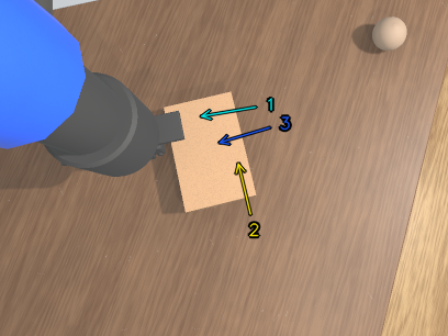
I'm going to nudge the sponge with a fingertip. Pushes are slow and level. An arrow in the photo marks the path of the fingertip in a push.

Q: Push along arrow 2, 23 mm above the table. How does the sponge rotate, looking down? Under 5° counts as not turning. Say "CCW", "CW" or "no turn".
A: CCW
